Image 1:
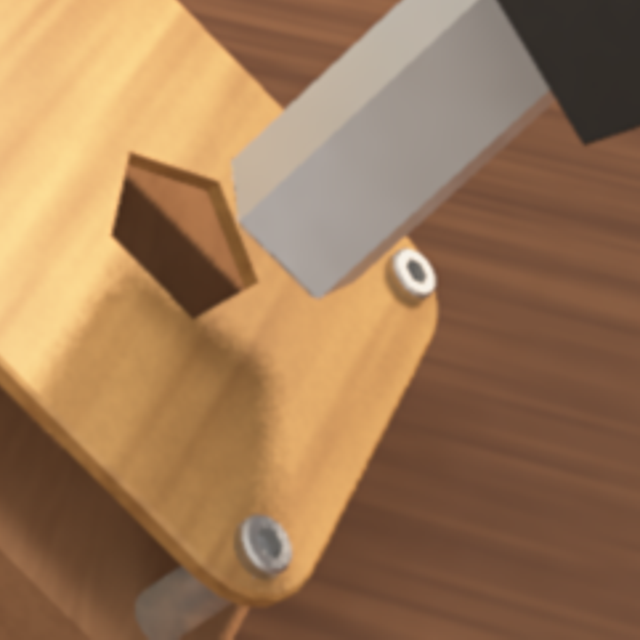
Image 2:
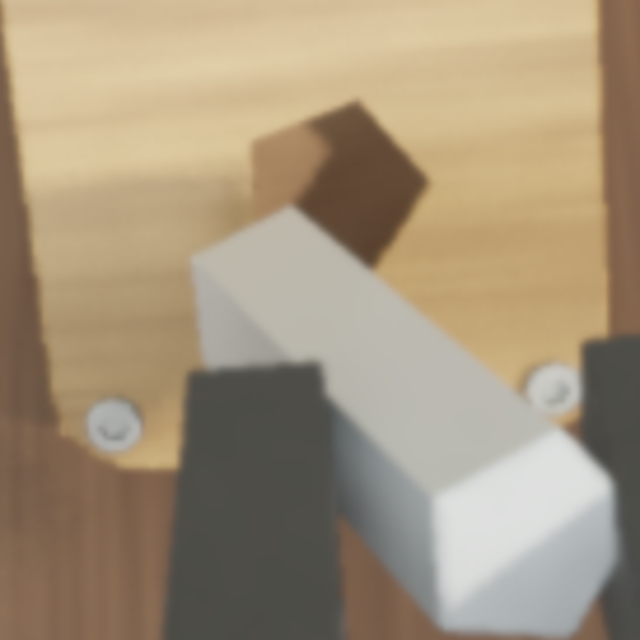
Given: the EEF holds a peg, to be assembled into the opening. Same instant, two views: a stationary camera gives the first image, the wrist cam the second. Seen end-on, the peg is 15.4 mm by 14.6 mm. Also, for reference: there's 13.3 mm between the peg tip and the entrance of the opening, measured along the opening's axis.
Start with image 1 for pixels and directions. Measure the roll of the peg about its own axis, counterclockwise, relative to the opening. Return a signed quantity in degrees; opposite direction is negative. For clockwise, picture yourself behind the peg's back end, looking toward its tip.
0

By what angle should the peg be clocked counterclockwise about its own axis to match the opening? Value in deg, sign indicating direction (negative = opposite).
0

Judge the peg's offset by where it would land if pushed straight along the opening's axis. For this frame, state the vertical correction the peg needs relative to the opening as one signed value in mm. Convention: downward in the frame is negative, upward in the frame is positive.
+5.7 mm

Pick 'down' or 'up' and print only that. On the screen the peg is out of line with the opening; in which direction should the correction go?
up

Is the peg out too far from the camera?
No

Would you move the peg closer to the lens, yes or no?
No

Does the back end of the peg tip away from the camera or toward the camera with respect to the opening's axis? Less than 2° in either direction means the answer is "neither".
Away
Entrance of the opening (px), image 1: x=183, y=233
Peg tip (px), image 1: x=285, y=235
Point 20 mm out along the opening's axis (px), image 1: x=323, y=123
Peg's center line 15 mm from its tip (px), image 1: x=406, y=123
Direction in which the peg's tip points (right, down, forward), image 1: [-0.70, 0.67, 0.23]
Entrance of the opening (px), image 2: x=334, y=191
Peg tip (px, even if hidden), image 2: x=269, y=293
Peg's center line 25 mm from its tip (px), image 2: x=369, y=389
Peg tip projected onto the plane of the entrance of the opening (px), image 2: x=269, y=242
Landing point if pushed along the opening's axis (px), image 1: x=191, y=307
